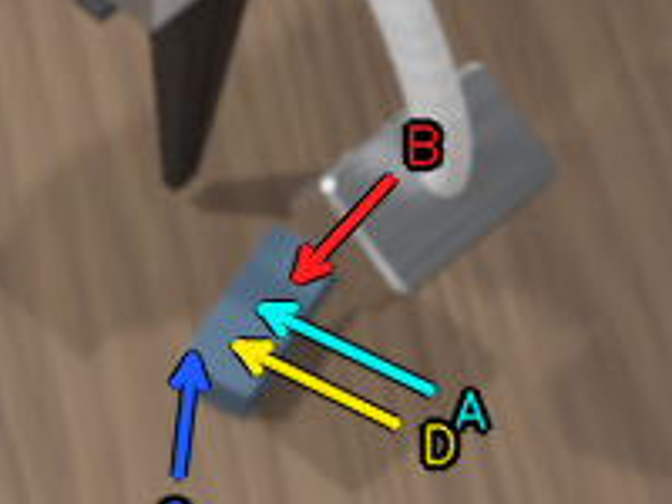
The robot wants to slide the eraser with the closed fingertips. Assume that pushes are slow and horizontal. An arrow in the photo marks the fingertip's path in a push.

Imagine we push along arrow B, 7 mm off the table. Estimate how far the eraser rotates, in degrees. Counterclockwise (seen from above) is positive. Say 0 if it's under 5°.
0
